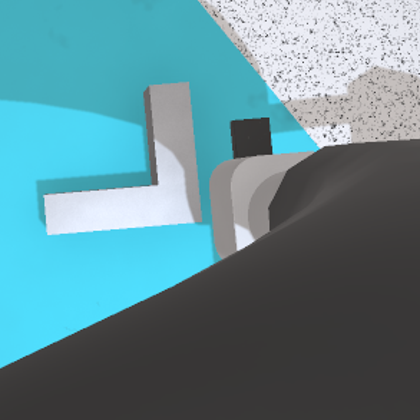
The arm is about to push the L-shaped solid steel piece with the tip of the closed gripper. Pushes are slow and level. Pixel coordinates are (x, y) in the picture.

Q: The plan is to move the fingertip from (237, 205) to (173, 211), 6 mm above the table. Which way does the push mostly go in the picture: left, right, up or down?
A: left

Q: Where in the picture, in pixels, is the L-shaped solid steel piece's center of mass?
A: (140, 178)

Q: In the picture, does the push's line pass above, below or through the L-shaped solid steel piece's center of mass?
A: Below it

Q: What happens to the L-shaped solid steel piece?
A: It slides, and turns clockwise by about 10° (seen from above).
